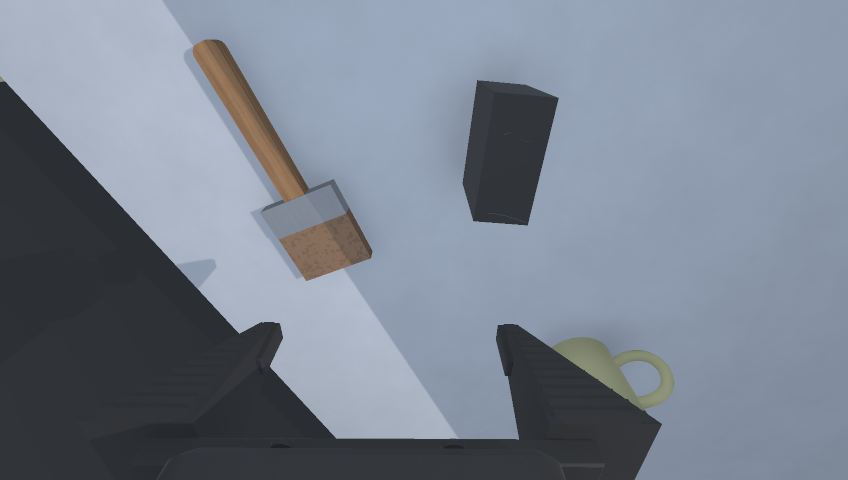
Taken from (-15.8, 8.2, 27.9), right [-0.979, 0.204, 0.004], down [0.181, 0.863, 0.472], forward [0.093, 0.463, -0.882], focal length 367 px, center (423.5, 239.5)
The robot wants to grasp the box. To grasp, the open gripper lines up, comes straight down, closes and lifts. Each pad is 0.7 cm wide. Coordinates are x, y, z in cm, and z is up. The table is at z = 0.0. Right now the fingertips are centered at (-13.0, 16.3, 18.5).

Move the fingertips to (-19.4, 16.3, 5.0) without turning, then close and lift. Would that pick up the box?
Yes

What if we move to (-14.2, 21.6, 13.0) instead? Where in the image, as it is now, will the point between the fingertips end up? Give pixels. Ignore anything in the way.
(445, 330)

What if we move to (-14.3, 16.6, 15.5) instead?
(428, 280)

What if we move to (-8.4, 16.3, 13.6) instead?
(302, 274)

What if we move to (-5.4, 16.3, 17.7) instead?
(194, 349)

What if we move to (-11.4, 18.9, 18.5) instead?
(365, 389)

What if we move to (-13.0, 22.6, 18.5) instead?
(427, 444)

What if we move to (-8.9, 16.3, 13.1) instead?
(314, 266)

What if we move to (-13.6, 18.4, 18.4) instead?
(422, 370)
